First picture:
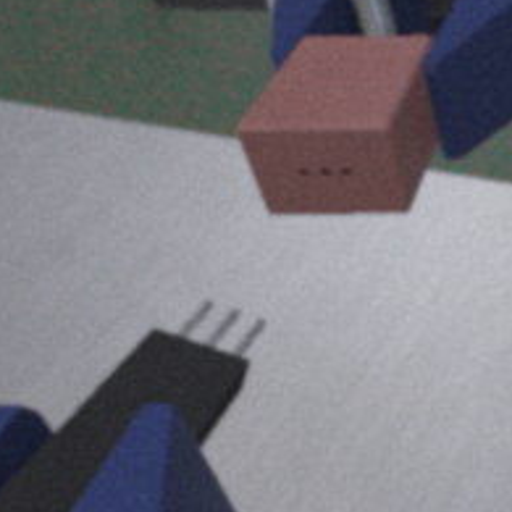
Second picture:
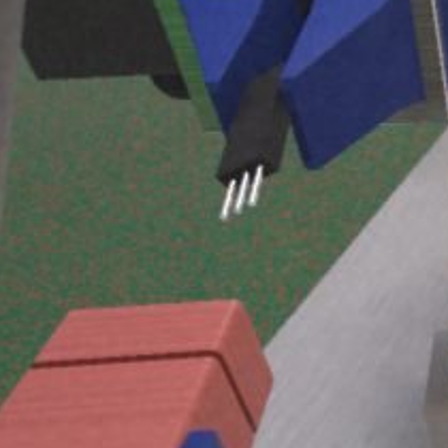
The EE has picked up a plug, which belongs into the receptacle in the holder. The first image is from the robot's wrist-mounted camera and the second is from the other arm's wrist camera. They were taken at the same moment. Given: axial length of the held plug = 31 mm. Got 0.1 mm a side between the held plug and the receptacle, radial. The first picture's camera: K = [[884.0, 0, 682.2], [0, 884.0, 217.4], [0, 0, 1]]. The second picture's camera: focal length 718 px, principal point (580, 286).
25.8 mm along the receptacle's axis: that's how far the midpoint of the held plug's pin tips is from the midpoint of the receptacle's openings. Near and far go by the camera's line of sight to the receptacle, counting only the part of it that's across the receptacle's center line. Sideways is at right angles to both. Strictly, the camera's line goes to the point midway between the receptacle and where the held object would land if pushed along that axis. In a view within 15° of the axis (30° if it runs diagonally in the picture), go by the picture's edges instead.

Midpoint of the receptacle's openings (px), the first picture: (325, 173)

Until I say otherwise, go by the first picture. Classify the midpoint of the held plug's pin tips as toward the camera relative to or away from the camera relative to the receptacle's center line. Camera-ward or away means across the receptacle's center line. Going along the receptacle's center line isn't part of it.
Toward

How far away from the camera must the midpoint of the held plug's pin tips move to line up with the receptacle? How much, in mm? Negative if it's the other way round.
1.3
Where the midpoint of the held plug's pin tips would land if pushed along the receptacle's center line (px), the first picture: (321, 162)
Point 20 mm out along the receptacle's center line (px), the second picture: (228, 244)
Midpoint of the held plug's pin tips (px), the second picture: (237, 210)
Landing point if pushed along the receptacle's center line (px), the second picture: (172, 336)
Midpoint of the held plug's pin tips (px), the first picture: (235, 313)

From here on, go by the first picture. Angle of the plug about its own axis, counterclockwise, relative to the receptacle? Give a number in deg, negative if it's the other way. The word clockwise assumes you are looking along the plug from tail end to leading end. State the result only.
-25

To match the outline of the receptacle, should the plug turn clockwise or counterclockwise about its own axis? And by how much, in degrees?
Counterclockwise, 25°
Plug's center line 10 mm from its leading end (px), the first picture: (185, 375)

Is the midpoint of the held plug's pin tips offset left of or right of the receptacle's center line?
Left

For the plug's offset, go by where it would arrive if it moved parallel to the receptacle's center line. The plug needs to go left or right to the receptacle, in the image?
Right
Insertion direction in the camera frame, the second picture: [0.09, 0.63, -0.77]

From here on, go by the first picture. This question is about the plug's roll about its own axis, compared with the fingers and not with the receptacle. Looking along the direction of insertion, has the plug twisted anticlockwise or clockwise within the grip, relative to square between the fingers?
clockwise

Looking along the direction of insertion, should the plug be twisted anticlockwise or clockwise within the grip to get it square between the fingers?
anticlockwise

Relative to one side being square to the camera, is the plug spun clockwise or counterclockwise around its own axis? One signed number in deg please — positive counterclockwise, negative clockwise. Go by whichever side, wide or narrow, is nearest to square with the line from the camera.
18

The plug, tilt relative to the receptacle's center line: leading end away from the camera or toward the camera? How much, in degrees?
Away, 10°

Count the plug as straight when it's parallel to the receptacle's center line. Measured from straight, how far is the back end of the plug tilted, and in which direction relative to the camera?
10°, toward the camera
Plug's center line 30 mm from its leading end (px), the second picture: (271, 82)

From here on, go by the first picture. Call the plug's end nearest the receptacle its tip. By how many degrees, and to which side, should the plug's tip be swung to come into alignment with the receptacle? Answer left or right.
6 degrees, left

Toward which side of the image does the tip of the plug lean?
Right
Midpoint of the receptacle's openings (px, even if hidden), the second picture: (177, 347)
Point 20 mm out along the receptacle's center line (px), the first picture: (263, 285)
